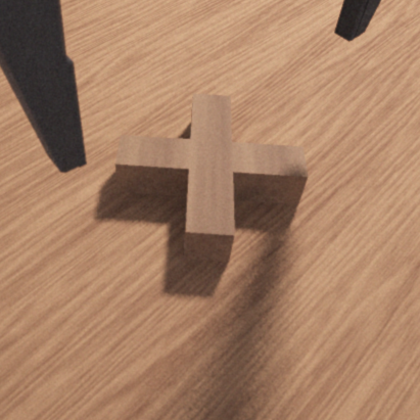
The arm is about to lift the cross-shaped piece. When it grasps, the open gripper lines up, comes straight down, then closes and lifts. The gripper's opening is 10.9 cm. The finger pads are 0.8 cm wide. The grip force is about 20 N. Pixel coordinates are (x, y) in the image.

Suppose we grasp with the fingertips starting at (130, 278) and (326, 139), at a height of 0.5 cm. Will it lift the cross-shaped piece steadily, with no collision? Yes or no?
Yes
